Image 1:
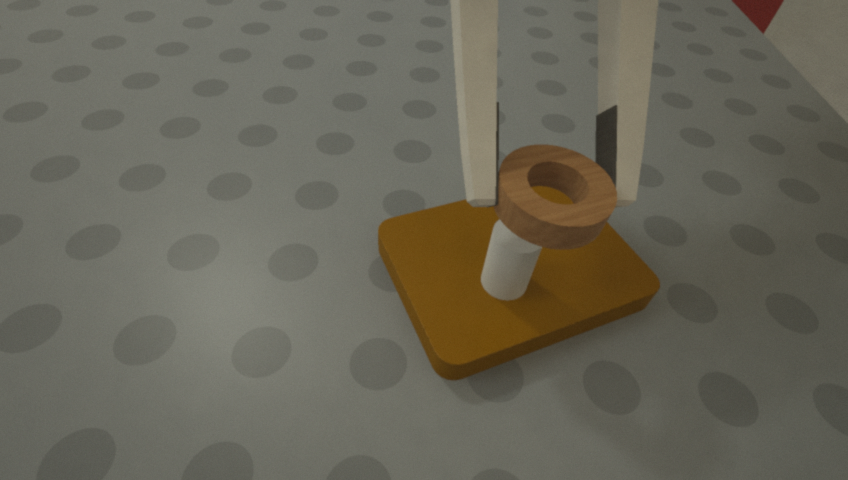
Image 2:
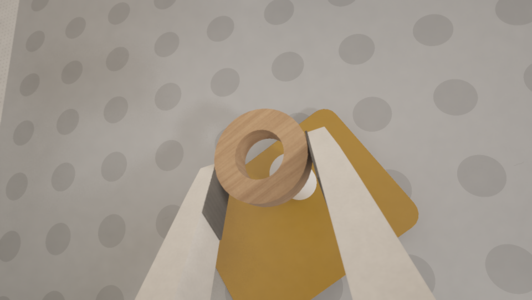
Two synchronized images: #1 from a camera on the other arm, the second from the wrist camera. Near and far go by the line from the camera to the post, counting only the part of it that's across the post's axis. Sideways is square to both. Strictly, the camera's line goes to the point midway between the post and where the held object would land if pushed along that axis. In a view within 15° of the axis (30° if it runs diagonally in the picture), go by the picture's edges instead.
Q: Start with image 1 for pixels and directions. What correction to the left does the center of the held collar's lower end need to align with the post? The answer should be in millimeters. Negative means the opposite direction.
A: 6.2
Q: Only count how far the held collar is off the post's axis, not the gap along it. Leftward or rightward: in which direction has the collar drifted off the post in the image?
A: Rightward
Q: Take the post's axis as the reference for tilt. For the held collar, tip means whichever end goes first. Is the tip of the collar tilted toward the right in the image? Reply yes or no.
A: no
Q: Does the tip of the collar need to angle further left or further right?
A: Further right
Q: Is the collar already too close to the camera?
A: Yes
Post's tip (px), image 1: (518, 233)
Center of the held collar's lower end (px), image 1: (547, 206)
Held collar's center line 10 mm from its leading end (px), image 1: (557, 184)
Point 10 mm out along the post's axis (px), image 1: (525, 213)
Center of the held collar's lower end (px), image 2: (267, 161)
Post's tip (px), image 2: (289, 172)
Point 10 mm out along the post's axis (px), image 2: (284, 168)
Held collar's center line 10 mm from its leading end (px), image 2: (259, 154)
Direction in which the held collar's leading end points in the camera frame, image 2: [0.30, 0.28, 0.91]
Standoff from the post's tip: 16.6 mm
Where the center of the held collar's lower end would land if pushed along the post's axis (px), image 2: (276, 169)
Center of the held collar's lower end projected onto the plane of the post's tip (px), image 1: (535, 240)
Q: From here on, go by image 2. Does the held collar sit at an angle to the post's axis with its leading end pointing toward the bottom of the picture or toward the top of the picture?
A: Down
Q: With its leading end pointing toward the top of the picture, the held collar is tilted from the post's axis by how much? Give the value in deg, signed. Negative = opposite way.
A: -2
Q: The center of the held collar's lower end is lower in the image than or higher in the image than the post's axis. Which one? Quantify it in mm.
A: 1.9 mm higher
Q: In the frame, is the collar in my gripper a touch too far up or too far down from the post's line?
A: up
